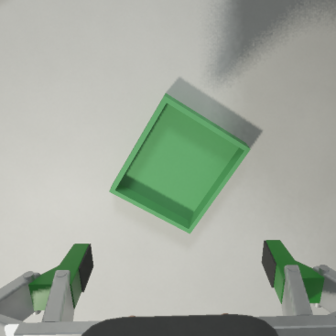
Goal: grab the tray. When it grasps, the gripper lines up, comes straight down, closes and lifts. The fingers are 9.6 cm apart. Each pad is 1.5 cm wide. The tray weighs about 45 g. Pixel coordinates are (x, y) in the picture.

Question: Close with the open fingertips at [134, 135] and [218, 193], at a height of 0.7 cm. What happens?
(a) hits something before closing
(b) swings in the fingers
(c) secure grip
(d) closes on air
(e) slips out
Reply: c
